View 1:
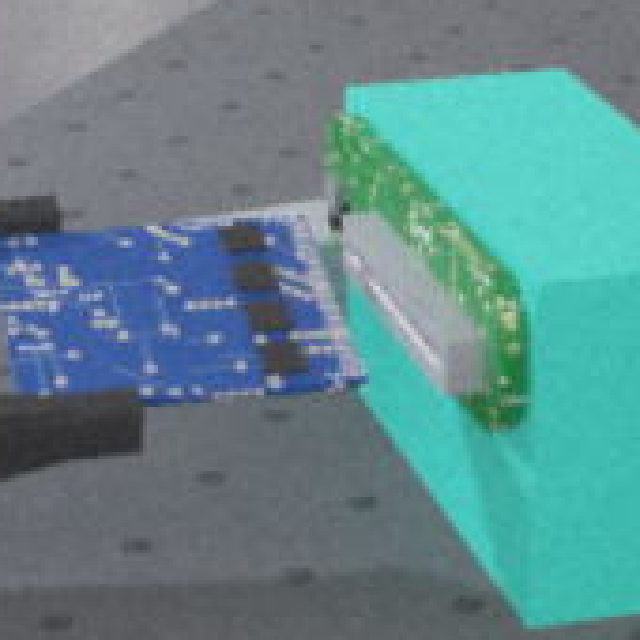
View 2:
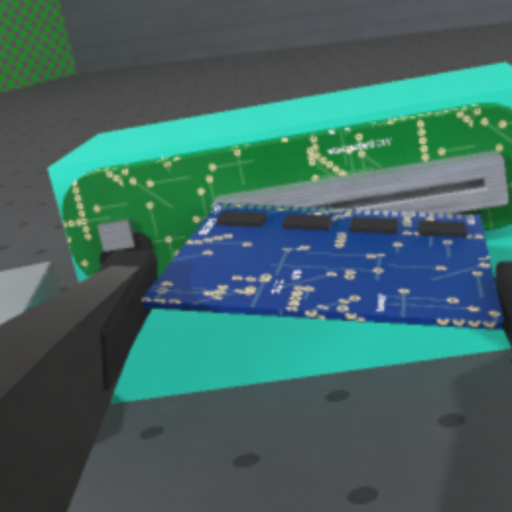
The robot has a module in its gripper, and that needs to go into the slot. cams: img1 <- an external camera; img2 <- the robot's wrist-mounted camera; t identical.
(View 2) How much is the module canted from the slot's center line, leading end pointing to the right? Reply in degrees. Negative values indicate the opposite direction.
3

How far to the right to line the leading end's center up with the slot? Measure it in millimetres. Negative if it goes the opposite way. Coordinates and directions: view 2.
3

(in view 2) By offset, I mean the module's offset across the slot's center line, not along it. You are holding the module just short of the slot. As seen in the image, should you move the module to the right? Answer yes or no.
Yes

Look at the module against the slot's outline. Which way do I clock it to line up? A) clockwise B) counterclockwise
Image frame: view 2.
B

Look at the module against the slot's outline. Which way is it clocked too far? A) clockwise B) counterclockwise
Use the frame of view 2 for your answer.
A
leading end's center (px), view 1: (335, 296)
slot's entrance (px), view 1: (390, 300)
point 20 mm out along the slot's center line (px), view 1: (286, 311)
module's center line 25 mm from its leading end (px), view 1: (202, 307)
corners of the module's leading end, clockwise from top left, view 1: (305, 216), (367, 376), (367, 384), (305, 223)
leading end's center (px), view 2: (346, 212)
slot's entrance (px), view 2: (358, 203)
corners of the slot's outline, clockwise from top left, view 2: (236, 219), (482, 179), (483, 188), (238, 227)
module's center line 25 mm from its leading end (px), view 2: (337, 245)
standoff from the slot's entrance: 10 mm
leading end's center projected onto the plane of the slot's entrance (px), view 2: (347, 200)
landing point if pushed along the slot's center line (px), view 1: (387, 290)
